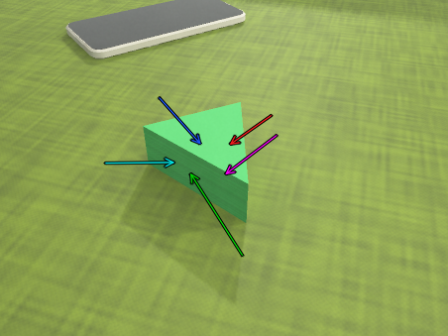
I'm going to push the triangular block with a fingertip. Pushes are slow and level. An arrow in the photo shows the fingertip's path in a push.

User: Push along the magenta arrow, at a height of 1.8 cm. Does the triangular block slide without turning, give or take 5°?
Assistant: No.
